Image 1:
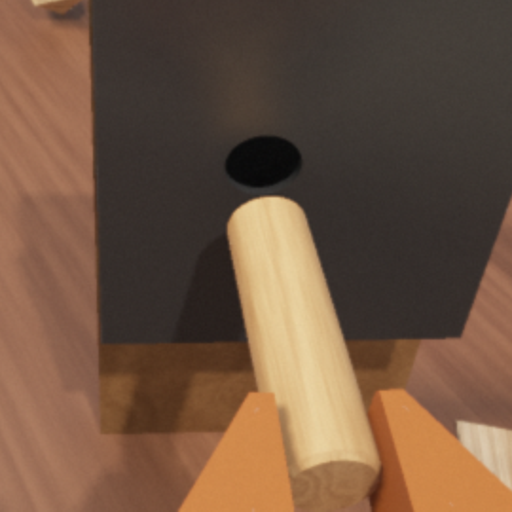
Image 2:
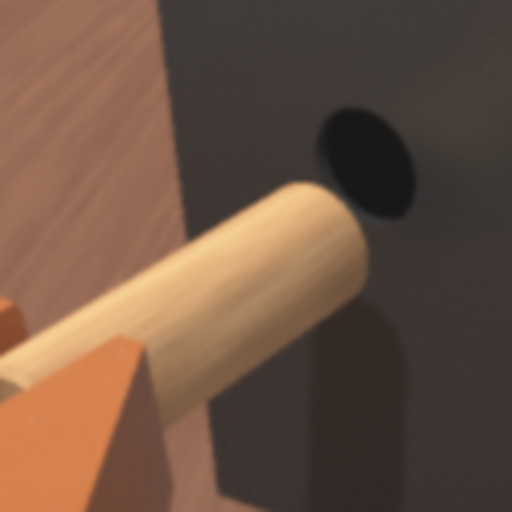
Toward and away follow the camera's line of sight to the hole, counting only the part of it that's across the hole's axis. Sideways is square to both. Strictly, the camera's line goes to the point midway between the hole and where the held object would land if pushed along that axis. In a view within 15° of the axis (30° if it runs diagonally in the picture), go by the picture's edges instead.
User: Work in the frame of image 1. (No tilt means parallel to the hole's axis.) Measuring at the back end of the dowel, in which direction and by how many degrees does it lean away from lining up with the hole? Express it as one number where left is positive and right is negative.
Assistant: -2°

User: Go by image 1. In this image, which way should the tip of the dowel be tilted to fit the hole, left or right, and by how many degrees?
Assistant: Right, 2 degrees

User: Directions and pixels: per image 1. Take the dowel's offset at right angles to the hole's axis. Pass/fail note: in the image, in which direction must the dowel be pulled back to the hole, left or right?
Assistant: Right

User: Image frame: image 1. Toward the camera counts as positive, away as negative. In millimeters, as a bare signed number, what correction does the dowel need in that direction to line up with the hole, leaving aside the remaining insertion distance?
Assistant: 5.3
